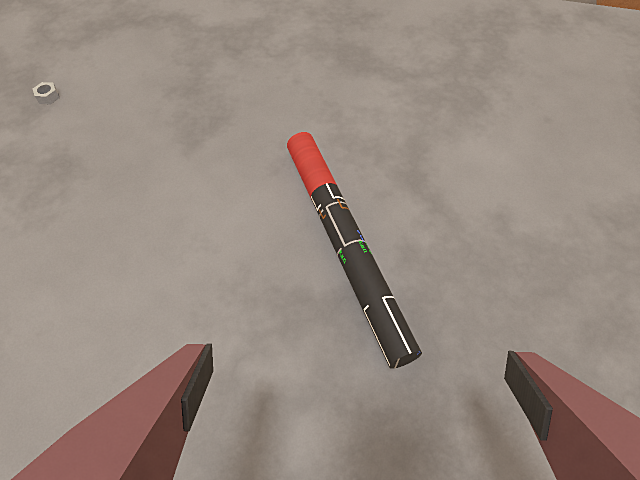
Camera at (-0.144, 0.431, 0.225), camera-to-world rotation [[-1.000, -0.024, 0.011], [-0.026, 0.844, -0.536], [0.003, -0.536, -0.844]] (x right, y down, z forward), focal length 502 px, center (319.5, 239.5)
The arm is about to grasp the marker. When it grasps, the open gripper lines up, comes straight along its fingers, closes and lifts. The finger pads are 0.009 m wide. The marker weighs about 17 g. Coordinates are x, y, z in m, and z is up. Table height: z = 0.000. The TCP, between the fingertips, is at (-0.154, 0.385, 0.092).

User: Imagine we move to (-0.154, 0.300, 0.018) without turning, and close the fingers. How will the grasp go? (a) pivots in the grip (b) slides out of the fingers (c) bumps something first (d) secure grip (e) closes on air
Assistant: b

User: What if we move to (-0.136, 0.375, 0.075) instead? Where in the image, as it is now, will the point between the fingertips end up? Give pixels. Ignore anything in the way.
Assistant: (299, 347)

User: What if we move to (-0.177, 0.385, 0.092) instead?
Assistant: (443, 363)
